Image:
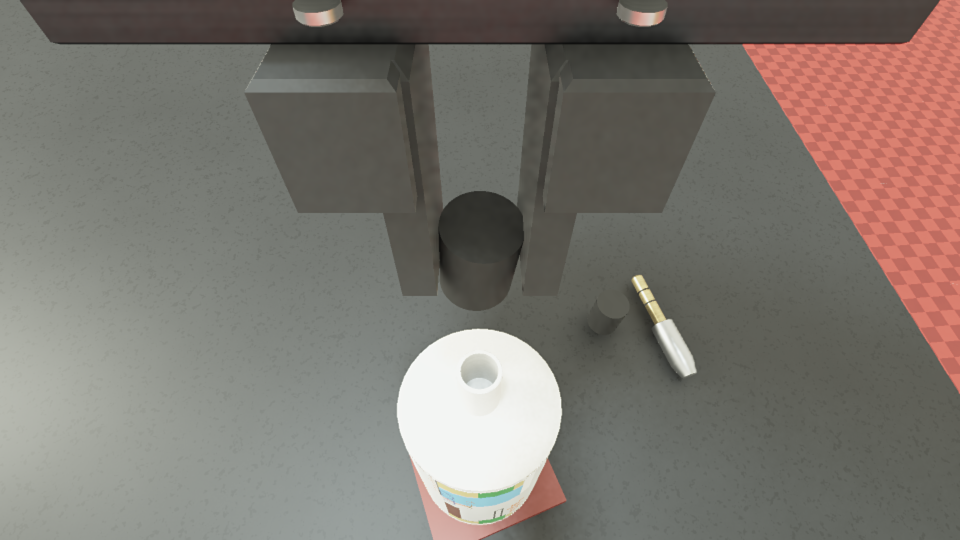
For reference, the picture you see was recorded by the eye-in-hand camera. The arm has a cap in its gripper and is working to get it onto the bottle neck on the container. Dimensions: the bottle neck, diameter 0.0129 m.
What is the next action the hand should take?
Tilt the cap's tail end 4° left and 7° away from the camera, pivoting on its leading end. Shift the cap 0.8 mm right and 7.9 mm toward the camera. Then guide it straight on.
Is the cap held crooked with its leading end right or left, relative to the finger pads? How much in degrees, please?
4° left
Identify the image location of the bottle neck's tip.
(479, 370)
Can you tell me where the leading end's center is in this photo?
(475, 278)
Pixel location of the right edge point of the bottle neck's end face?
(502, 370)
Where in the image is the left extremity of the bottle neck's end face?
(456, 371)
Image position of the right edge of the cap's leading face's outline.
(511, 279)
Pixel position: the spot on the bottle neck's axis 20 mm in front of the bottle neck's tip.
(479, 337)
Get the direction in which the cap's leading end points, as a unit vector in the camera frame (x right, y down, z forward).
[-0.07, 0.48, 0.88]
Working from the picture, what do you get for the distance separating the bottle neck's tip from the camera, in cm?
12.9 cm
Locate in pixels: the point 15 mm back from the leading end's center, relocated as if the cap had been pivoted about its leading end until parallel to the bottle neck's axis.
(474, 236)
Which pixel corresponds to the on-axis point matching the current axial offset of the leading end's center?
(479, 308)
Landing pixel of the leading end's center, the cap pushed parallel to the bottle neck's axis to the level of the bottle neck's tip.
(476, 344)
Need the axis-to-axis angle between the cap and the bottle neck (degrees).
8
